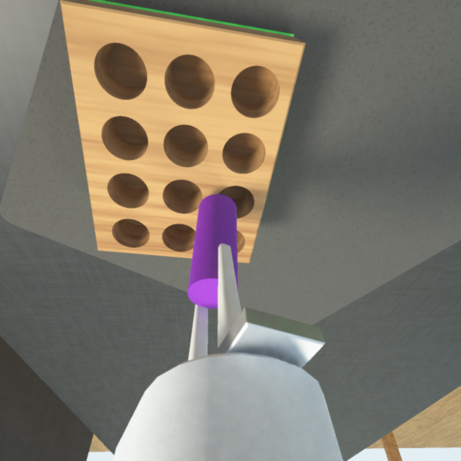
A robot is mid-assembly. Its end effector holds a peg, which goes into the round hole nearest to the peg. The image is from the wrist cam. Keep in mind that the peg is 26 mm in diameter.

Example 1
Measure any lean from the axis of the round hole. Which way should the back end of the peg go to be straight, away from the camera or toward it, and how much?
Toward the camera, 5 degrees.
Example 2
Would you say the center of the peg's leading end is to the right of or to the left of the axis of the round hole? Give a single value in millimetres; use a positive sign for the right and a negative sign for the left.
-12.2
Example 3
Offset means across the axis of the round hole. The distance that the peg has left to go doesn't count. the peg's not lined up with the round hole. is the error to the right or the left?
to the left
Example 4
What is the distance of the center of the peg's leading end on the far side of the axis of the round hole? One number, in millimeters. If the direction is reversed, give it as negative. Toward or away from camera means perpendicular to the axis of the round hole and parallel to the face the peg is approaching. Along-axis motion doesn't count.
0.0
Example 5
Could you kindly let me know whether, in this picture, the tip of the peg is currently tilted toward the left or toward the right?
The tip is tilted toward the right.
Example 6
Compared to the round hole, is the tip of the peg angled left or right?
Right.
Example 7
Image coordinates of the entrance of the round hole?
(234, 202)
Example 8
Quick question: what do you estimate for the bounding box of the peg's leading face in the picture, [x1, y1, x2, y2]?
[198, 194, 236, 223]
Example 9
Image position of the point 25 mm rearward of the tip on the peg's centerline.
(216, 234)
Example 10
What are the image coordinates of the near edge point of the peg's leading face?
(216, 194)
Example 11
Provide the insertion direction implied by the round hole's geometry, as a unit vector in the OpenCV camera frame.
[-0.04, -0.61, 0.79]
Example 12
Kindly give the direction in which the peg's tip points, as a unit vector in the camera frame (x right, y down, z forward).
[0.00, -0.67, 0.74]
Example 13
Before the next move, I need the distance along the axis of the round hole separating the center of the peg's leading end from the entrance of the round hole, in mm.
7.5
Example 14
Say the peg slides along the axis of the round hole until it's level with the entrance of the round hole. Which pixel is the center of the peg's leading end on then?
(217, 203)
